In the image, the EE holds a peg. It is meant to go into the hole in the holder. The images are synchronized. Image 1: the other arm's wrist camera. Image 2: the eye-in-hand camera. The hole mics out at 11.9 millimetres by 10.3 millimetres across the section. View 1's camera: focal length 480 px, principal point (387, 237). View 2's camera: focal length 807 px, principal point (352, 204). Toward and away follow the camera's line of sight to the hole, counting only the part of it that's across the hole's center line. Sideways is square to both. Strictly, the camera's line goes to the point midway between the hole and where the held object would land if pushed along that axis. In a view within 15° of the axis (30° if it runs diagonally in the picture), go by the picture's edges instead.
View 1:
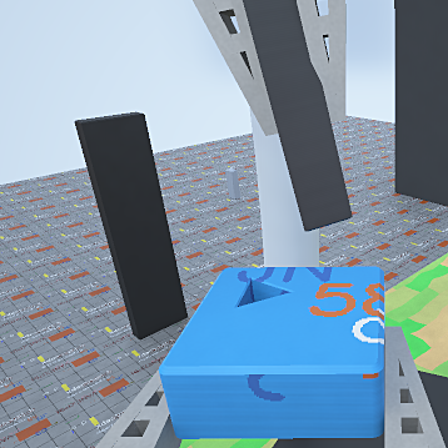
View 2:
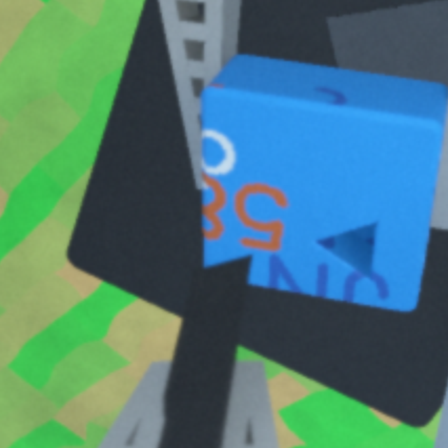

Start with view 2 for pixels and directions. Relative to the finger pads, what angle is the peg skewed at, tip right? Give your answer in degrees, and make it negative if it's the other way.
0.0
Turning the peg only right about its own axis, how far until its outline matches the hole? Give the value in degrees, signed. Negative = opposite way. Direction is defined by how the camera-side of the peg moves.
-6.8
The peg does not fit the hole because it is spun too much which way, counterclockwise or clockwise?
clockwise
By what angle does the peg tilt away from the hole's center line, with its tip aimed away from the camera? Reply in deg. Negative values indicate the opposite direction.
-1.2
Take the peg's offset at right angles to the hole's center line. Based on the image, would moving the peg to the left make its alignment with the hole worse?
Yes
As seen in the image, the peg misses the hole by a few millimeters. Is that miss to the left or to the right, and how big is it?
To the left, 17 mm
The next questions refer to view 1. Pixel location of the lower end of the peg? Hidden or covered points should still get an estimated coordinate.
(325, 222)
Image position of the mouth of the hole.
(260, 291)
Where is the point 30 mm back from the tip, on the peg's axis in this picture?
(285, 61)
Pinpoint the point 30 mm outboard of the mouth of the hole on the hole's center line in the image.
(241, 157)
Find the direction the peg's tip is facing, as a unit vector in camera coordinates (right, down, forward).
[0.19, 0.92, 0.34]
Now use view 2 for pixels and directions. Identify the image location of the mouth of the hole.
(353, 249)
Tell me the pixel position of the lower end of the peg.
(231, 273)
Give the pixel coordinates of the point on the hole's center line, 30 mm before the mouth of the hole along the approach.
(314, 367)
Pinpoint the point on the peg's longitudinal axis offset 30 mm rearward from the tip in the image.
(200, 435)
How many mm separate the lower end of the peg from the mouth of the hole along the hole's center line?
18 mm
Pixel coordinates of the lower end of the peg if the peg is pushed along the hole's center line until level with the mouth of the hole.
(263, 212)
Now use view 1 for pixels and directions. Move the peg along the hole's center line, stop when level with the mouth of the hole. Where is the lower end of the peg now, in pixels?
(330, 301)
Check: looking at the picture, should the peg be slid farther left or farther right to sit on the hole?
Farther left
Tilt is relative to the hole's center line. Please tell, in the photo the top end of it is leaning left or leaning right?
left
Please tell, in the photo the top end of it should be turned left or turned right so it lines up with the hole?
right
